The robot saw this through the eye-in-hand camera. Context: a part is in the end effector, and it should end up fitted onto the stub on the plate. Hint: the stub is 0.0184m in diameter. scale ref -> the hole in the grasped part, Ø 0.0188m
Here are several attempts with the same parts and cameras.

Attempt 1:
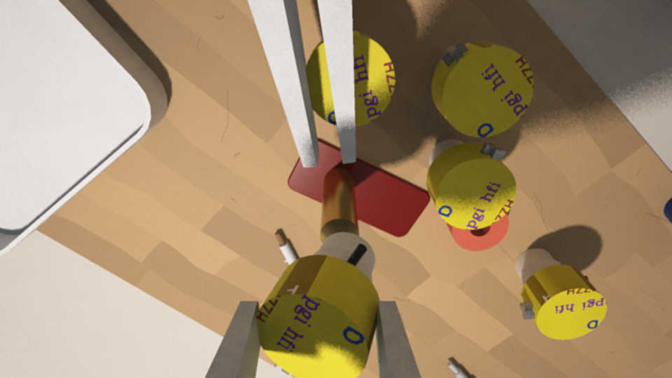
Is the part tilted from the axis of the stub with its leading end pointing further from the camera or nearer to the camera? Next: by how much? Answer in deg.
1 degree further

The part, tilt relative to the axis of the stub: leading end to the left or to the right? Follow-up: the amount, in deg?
16 degrees right

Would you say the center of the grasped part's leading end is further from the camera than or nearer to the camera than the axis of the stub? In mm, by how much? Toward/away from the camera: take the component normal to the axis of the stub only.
0.5 mm nearer

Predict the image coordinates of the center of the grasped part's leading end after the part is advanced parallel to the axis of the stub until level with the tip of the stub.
[347, 234]

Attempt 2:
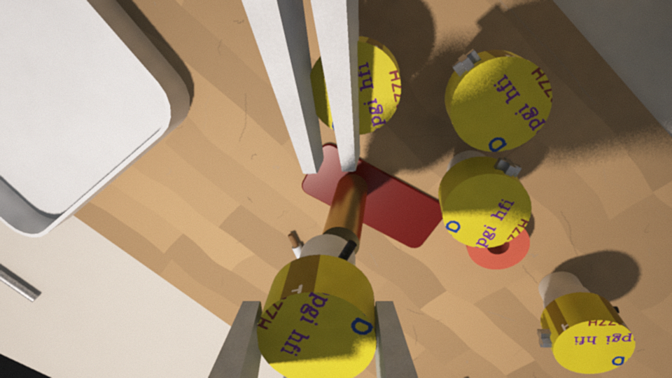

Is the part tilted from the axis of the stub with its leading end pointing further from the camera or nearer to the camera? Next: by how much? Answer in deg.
4 degrees further

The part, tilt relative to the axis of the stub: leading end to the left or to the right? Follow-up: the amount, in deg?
4 degrees left

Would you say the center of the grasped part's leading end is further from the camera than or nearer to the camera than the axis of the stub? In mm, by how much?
0.0 mm

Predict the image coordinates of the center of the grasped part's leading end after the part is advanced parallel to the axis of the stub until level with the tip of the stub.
[332, 241]

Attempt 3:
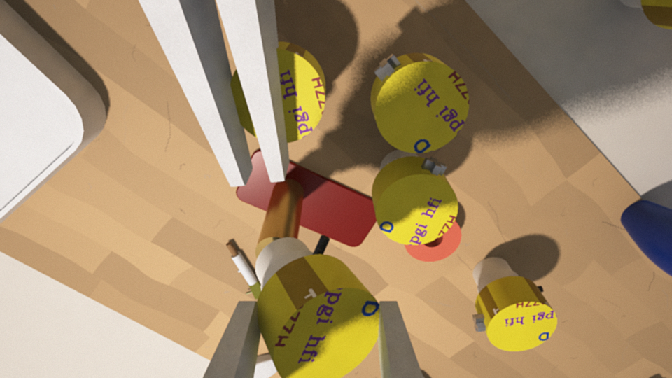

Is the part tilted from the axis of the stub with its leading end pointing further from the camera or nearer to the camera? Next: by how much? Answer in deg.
10 degrees further

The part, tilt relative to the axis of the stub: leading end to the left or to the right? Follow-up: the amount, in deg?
24 degrees left

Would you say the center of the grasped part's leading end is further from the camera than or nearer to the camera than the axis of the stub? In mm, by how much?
4.8 mm nearer

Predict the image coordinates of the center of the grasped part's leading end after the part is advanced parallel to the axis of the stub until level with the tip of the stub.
[285, 246]

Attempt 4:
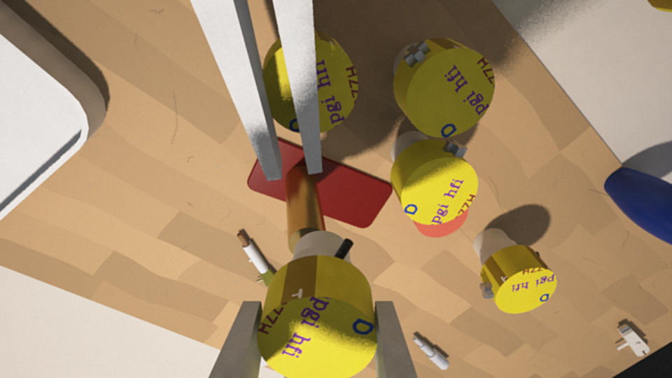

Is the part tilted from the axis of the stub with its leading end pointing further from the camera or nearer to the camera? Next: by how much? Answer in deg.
6 degrees further

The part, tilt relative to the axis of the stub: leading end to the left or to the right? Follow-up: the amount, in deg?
7 degrees right

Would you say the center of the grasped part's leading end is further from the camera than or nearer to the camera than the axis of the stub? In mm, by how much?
2.5 mm nearer

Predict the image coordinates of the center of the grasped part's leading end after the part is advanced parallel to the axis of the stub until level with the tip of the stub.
[319, 237]

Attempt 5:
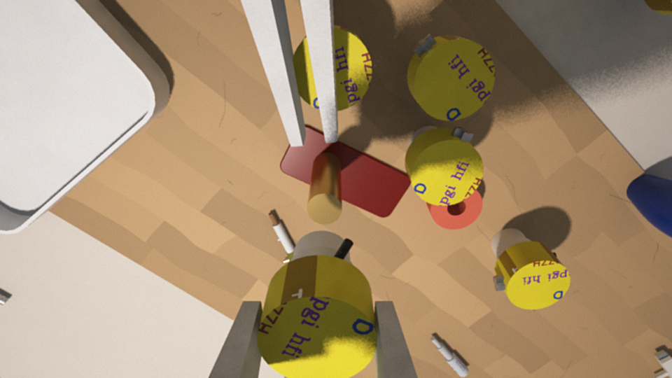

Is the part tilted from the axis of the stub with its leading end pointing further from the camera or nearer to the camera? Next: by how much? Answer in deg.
0 degrees

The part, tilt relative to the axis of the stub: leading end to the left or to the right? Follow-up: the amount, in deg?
0 degrees

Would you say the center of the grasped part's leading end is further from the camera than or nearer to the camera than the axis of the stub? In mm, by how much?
0.0 mm

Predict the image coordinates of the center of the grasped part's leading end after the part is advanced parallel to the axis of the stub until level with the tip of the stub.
[324, 209]
